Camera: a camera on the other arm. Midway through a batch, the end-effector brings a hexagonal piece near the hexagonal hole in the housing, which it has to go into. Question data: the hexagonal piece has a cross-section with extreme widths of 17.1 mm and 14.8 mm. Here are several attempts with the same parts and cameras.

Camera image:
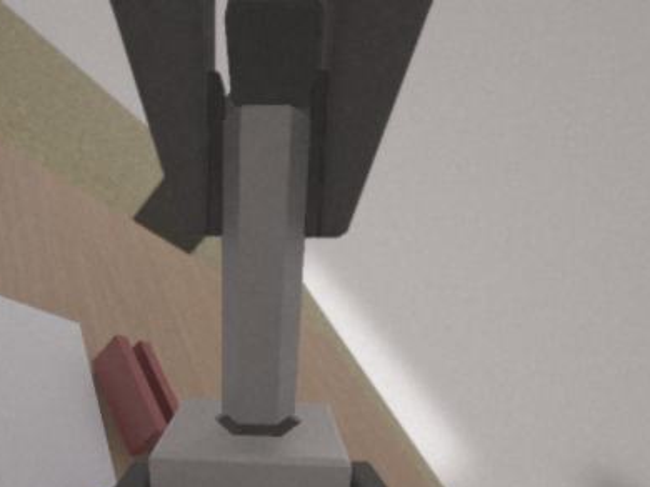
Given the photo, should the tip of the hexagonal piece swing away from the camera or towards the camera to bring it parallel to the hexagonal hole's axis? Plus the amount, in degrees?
0 degrees

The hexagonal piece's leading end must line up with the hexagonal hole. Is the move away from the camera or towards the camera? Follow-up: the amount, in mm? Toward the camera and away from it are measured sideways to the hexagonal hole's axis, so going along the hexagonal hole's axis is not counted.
0.0 mm
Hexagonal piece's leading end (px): [258, 413]
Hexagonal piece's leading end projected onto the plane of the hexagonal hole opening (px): [257, 419]

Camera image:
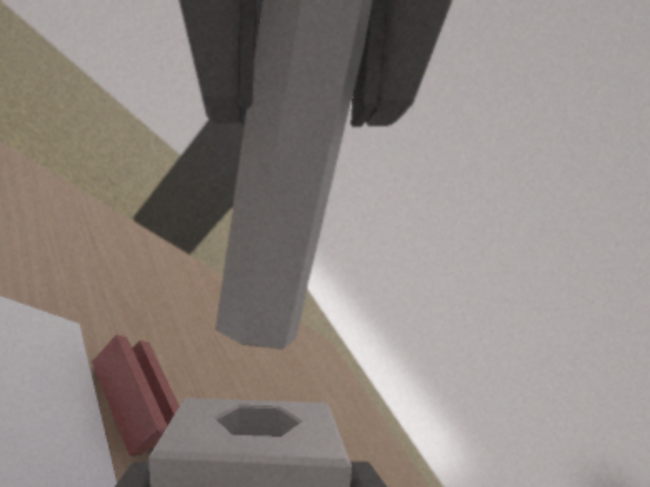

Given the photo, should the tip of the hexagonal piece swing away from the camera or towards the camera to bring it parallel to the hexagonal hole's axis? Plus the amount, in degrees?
Towards, 5 degrees

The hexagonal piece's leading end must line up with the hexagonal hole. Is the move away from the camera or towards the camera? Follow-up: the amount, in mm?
Away, 5.8 mm
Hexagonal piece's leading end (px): [256, 336]
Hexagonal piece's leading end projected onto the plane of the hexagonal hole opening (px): [253, 429]

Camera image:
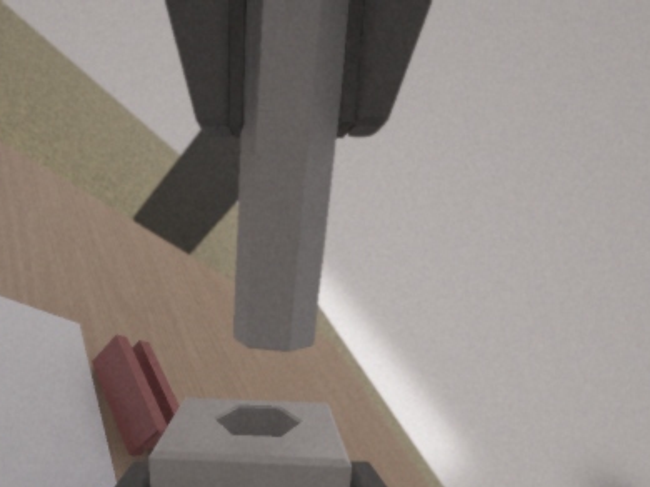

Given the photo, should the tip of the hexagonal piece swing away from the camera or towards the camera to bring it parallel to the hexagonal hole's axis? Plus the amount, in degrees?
0 degrees

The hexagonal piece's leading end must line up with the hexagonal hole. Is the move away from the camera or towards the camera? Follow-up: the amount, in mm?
Away, 4.5 mm
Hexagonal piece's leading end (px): [272, 342]
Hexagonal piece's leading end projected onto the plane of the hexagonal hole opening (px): [269, 427]

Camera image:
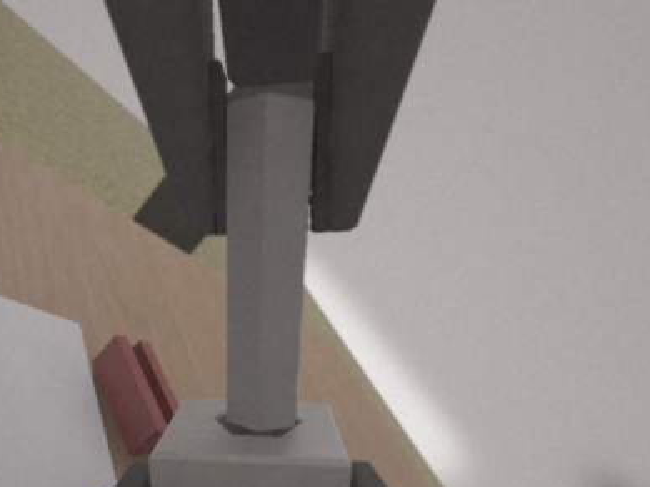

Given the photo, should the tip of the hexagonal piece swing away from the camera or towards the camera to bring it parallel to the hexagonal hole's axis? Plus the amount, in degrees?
0 degrees

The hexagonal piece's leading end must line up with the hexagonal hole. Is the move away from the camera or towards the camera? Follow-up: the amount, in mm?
Away, 3.7 mm
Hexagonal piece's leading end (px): [262, 417]
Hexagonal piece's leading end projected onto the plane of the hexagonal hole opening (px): [262, 425]

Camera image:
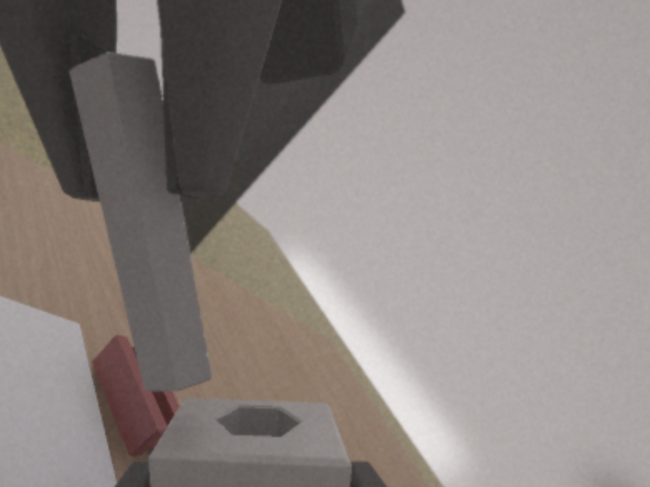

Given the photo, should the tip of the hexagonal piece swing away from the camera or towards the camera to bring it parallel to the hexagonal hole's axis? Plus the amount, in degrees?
Away, 1 degree

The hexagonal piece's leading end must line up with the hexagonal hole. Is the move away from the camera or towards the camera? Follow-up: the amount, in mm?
Towards, 1.4 mm
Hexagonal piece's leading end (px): [179, 380]
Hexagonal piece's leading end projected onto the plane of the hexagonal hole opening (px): [181, 417]
